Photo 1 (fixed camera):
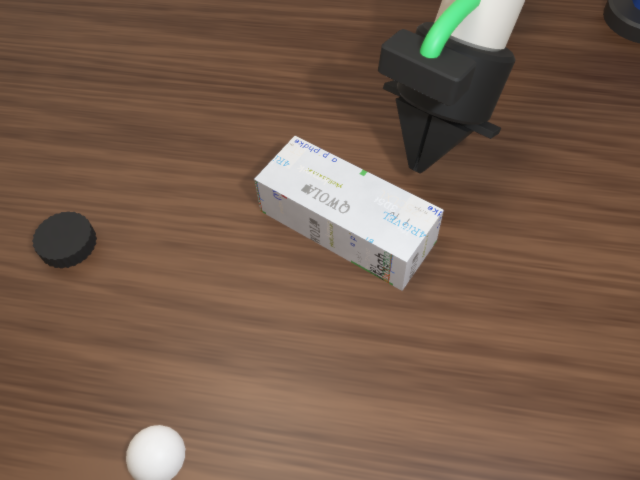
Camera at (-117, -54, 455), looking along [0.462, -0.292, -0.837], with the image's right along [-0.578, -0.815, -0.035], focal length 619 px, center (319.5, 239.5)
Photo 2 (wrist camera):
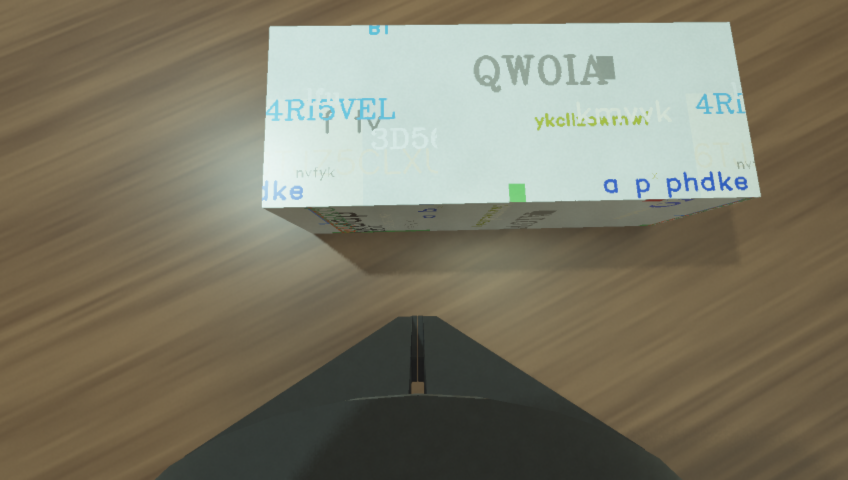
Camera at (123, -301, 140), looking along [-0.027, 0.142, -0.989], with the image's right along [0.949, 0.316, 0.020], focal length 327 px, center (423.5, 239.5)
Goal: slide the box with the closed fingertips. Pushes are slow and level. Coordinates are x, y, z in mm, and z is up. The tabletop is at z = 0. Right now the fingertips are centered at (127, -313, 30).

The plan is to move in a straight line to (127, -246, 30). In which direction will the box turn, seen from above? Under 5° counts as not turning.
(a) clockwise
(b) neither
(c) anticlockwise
a

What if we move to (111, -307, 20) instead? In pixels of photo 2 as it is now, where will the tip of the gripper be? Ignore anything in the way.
(380, 291)

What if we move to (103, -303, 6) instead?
(368, 276)

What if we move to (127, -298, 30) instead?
(431, 283)
